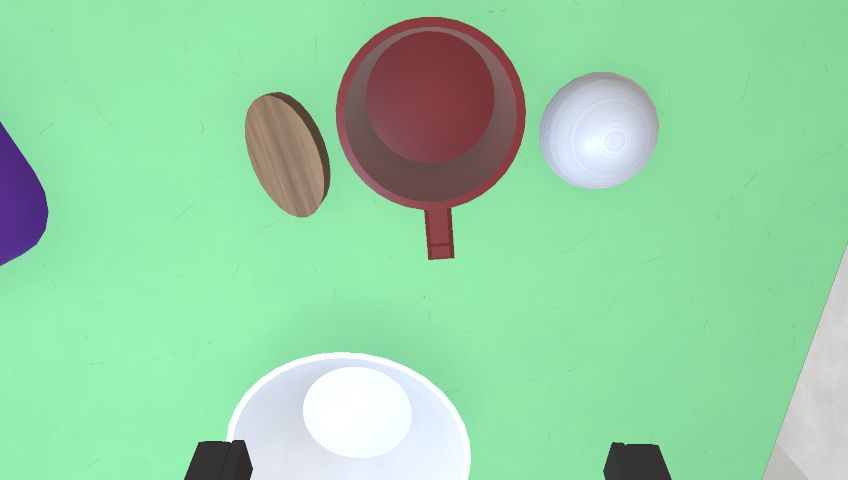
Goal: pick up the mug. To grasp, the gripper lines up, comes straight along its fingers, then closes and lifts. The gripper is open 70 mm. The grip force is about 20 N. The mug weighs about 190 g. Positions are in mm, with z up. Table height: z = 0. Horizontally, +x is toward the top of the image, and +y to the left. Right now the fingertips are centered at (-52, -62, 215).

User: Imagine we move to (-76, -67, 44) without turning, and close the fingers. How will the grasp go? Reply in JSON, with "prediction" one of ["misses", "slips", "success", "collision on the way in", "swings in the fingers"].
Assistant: {"prediction": "misses"}

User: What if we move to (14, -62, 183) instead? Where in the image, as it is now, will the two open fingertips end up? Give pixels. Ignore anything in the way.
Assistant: (263, 94) and (595, 95)

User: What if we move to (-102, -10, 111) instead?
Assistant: (210, 372) and (384, 373)
